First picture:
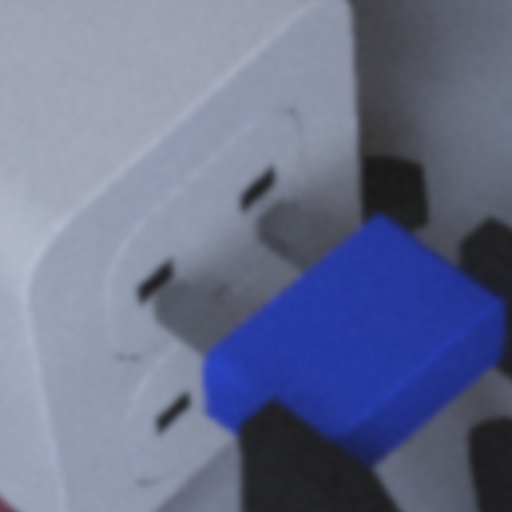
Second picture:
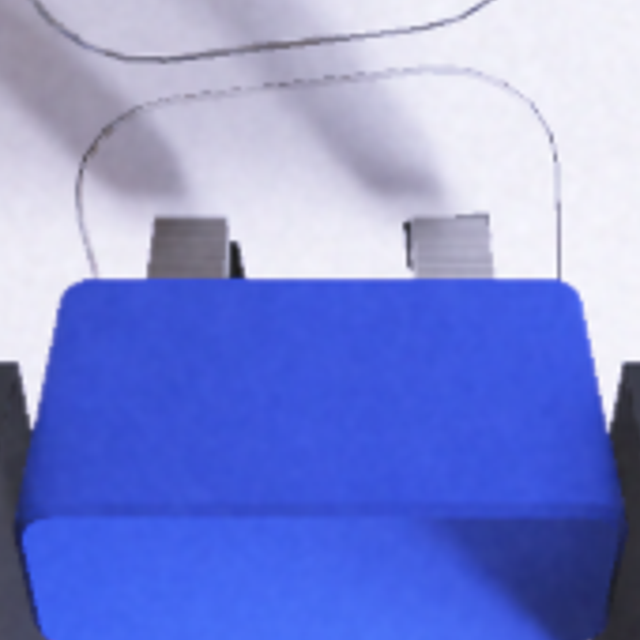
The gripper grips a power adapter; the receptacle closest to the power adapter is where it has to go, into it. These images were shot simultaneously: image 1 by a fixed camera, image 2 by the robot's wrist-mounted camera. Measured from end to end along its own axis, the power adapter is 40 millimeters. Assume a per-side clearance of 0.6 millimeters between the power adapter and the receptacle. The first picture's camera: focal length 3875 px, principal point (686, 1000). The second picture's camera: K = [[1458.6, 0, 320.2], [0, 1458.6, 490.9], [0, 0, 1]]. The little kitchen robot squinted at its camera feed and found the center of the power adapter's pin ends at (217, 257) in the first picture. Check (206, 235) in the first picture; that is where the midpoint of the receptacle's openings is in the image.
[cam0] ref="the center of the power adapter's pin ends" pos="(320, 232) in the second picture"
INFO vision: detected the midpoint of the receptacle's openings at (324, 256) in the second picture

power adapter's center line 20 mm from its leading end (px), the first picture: (315, 329)
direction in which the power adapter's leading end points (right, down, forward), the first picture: [-0.77, -0.58, 0.27]
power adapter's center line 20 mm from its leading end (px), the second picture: (320, 386)
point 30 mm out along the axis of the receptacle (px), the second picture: (326, 478)
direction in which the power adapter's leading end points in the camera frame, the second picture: [0.00, -0.71, 0.70]
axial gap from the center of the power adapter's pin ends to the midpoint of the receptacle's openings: 1.9 mm
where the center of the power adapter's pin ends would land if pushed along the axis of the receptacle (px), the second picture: (320, 221)
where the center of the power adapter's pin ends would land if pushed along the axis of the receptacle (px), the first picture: (207, 249)
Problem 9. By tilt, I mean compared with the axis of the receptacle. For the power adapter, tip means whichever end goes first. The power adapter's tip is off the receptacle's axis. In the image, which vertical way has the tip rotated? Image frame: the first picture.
Down
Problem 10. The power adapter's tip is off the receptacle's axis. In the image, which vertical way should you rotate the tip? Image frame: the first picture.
Up
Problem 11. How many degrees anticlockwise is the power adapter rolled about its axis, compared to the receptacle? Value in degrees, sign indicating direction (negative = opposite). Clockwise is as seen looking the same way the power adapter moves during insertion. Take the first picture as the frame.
-7
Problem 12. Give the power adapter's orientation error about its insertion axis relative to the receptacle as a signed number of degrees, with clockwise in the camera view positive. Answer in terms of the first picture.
7°
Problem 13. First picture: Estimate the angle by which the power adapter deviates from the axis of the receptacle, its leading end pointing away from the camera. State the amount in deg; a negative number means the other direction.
3
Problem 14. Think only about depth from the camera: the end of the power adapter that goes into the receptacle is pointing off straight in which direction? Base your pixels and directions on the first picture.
Away from the camera
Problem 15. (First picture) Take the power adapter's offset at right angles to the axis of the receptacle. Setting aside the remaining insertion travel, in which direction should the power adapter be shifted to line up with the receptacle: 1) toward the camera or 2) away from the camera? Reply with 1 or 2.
1
